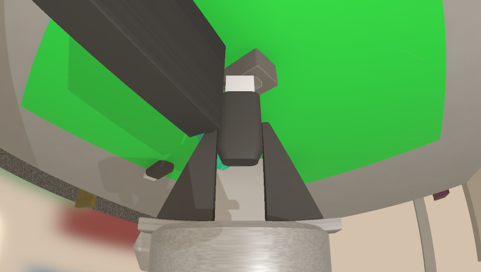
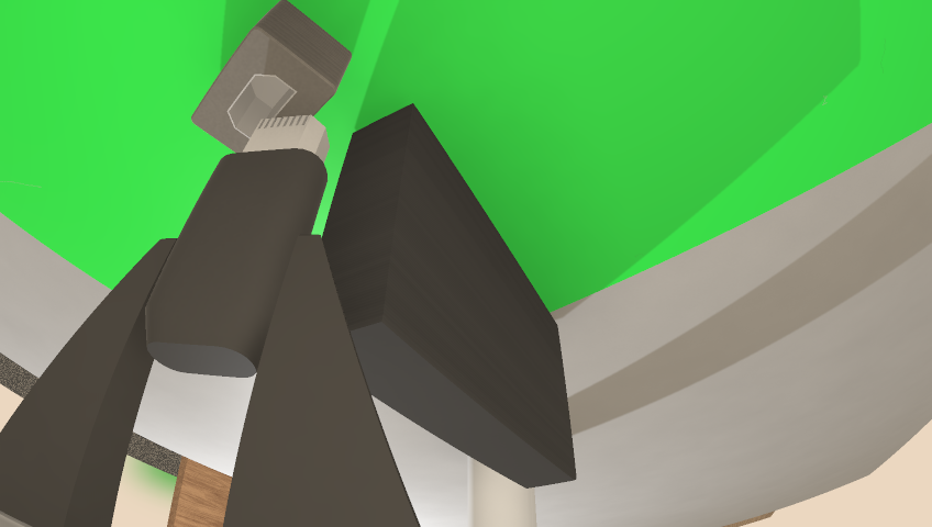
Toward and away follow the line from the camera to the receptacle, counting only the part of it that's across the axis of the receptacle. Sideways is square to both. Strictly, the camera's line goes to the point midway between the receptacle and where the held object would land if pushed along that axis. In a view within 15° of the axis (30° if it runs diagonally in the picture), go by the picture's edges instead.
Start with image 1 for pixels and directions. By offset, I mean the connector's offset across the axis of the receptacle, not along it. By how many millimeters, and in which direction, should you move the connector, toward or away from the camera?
7.0 mm away from the camera
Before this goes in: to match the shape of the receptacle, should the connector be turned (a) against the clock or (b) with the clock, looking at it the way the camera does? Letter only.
a
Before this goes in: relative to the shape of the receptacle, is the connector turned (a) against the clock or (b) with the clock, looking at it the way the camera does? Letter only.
b
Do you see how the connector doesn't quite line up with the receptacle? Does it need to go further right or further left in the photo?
It needs to go further right.
